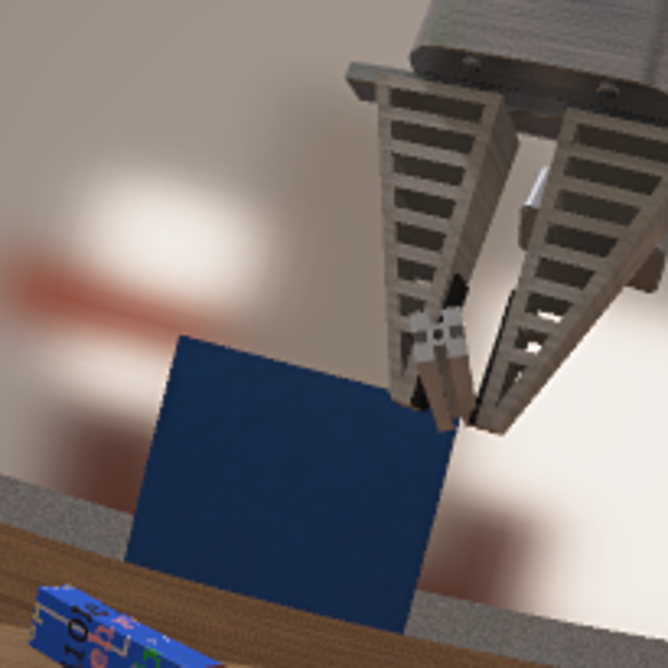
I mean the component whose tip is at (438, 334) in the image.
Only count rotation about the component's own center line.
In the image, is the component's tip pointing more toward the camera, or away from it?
Toward

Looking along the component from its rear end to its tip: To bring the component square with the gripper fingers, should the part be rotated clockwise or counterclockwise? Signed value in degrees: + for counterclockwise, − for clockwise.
28

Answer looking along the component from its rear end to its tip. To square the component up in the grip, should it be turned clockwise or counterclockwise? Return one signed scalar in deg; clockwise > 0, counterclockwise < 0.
-28
